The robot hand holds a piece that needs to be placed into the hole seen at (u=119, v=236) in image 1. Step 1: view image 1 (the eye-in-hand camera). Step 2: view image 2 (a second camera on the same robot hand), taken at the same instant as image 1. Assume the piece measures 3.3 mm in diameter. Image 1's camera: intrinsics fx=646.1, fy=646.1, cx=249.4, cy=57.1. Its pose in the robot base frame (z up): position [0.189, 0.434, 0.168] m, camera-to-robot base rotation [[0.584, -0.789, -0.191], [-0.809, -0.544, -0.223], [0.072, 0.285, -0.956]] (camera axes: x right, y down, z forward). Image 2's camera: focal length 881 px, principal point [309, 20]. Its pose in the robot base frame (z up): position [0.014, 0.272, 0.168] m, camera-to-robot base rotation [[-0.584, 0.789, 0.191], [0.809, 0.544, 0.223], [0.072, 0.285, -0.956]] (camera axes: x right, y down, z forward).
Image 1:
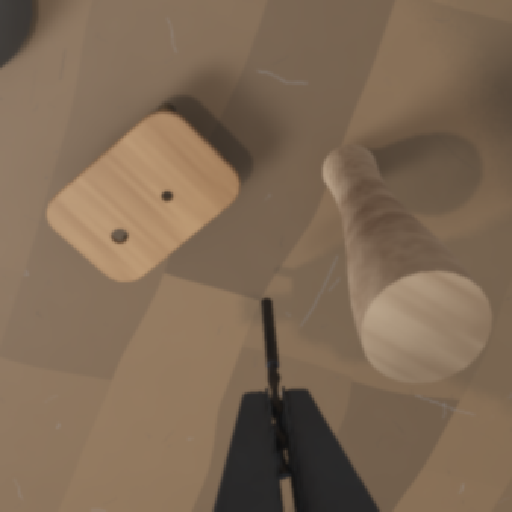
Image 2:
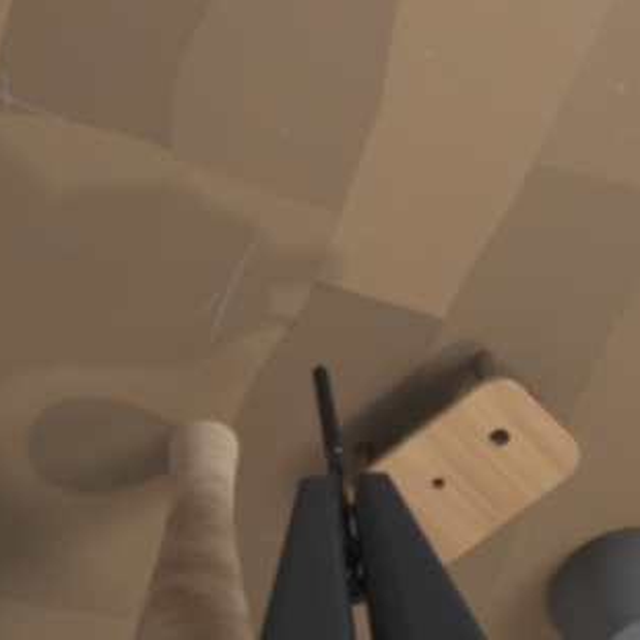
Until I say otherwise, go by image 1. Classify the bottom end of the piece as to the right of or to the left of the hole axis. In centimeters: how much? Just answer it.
right, 4.02 cm

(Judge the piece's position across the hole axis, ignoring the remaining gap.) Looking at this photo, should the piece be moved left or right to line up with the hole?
It should be moved left.

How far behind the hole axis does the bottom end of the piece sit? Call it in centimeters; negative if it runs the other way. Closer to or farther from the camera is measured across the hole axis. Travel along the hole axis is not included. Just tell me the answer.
1.95

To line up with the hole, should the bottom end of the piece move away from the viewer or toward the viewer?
toward

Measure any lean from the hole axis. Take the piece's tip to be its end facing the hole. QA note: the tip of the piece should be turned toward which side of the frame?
Left

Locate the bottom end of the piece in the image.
[266, 301]

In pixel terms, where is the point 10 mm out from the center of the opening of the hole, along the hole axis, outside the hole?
[114, 258]

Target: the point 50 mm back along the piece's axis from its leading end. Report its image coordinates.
[282, 465]

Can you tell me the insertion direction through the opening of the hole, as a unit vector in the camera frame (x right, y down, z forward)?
[-0.07, -0.28, 0.96]

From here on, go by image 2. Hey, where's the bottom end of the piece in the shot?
[319, 371]

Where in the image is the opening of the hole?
[499, 437]

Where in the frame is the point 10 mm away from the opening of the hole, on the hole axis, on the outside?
[512, 473]

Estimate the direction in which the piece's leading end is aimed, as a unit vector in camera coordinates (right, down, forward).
[-0.10, -0.26, 0.96]

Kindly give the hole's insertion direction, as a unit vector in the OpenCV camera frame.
[-0.07, -0.28, 0.96]

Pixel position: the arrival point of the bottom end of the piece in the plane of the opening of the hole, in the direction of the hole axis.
[318, 364]

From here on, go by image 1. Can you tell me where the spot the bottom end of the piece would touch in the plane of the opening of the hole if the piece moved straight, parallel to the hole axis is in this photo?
[265, 296]

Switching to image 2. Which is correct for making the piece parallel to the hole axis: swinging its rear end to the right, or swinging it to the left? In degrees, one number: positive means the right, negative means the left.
-2

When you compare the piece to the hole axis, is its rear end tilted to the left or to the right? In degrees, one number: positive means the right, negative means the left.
2

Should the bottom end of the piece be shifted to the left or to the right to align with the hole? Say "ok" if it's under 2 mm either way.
right
